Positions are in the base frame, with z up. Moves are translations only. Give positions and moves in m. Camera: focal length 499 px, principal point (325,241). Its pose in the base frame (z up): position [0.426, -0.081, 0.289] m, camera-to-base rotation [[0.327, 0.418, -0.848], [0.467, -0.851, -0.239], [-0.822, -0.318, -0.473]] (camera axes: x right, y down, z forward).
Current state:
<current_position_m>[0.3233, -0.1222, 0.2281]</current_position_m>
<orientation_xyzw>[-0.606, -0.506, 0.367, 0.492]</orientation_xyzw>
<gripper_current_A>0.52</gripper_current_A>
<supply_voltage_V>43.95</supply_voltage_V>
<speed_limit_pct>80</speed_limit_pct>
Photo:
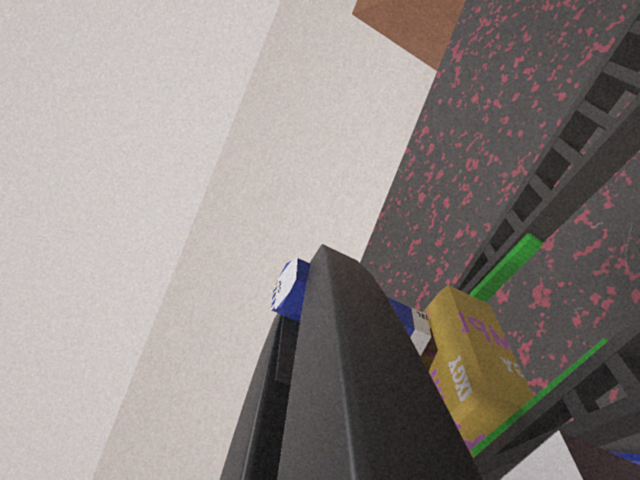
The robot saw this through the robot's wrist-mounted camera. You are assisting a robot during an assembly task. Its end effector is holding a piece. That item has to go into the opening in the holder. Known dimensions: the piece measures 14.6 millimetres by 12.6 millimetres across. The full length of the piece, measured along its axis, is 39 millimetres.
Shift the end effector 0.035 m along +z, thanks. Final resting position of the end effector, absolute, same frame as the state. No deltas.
[0.3233, -0.1222, 0.2631]
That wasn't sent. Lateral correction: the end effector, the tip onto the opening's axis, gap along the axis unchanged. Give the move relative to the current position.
[0.0056, -0.0022, 0.0014]
